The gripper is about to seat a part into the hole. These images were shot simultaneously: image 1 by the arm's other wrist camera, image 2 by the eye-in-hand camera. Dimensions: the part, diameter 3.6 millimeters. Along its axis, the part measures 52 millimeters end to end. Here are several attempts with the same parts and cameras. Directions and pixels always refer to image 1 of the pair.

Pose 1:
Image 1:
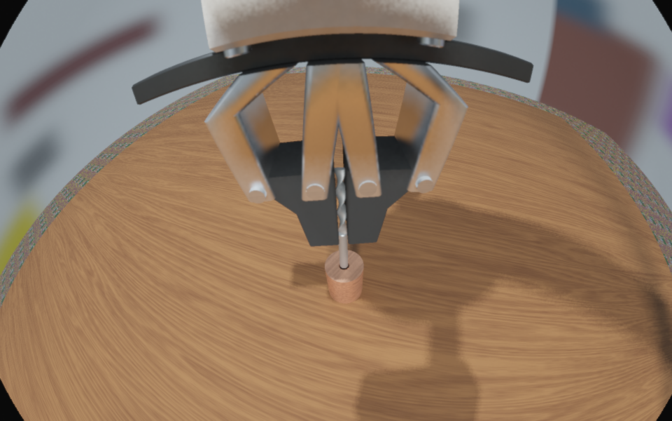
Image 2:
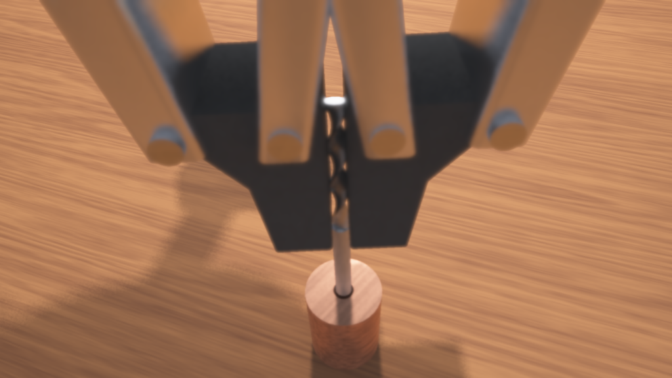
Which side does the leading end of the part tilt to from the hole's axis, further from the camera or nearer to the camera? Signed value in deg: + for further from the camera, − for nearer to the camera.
0

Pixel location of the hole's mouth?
(344, 265)

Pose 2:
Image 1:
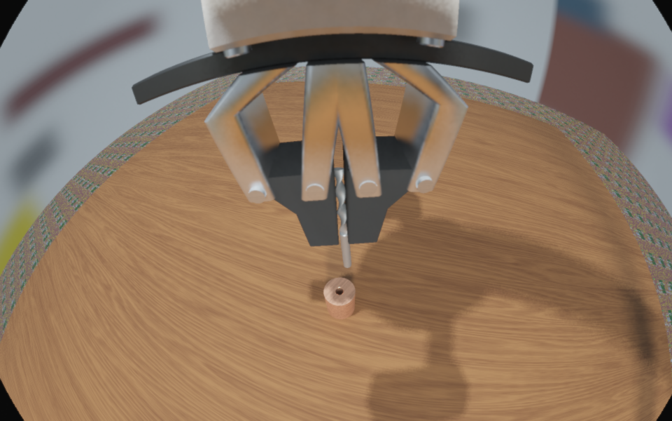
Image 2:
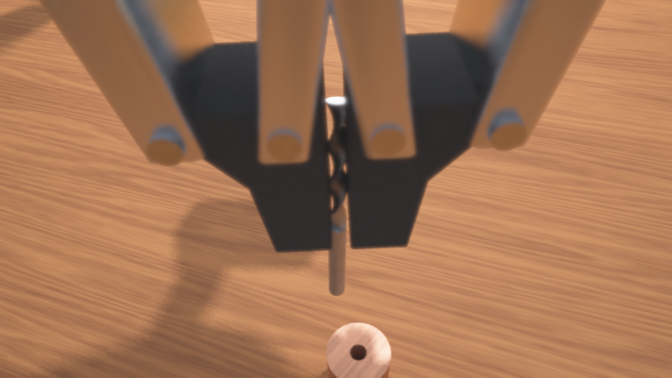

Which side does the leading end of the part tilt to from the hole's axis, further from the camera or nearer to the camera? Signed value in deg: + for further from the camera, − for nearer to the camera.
0

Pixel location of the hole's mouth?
(339, 291)

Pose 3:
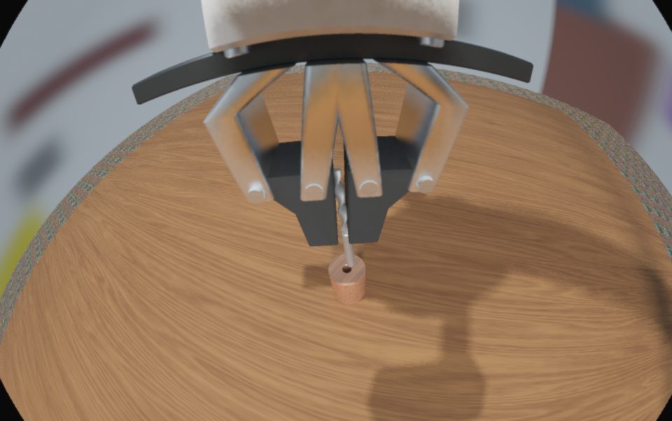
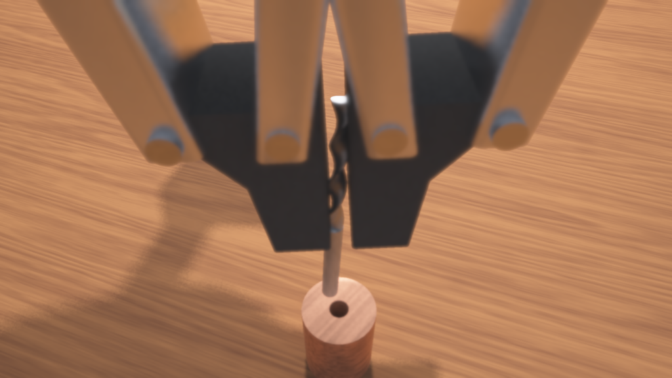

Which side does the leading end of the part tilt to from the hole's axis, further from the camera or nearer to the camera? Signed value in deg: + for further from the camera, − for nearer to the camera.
0

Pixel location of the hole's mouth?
(346, 268)
